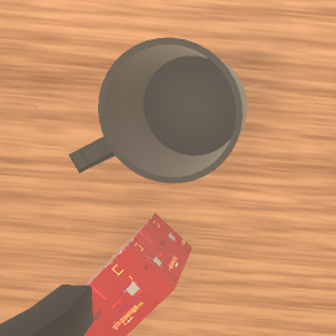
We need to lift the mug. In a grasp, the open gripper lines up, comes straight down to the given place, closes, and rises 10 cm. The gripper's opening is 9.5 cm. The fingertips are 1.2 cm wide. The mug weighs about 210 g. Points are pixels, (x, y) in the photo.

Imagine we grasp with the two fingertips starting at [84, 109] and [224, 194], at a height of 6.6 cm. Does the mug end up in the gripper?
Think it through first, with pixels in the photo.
Way in: clear.
The fingers overlap it by 2.5 cm from their tips.
Width at the pads: 5.9 cm
Once gripped, the pads press on it about 30° from head-on.
Weight: about 210 g
Center of mass: [176, 113], 2.5 cm horizontally from the middle of where it's gripped
The pads can hold that.
Answer: Yes.
